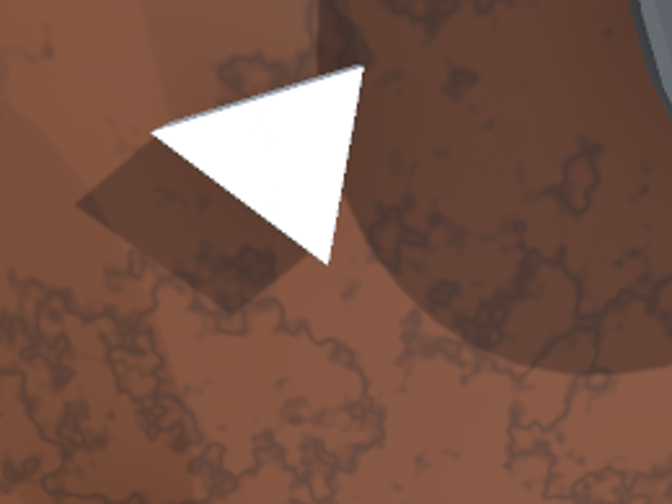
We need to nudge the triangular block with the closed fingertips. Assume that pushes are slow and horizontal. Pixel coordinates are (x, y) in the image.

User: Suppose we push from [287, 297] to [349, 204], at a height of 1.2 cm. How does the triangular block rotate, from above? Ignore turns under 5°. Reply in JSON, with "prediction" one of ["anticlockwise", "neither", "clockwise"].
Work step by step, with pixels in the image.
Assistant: In the image, it goes mostly up.
The center of mass is at [283, 151].
The push's line passes right of the center of mass.
Pushing up, right of the center of mass, turns it counterclockwise.
Answer: {"prediction": "anticlockwise"}
